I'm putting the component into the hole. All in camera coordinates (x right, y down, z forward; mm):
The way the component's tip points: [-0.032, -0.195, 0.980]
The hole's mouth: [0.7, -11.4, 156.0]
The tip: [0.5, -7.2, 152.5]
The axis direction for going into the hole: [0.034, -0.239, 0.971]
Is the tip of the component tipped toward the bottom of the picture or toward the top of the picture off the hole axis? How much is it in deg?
down, 3 degrees
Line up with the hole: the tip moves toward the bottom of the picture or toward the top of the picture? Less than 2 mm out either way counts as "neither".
up
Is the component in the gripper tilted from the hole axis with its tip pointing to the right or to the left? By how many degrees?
left, 4 degrees
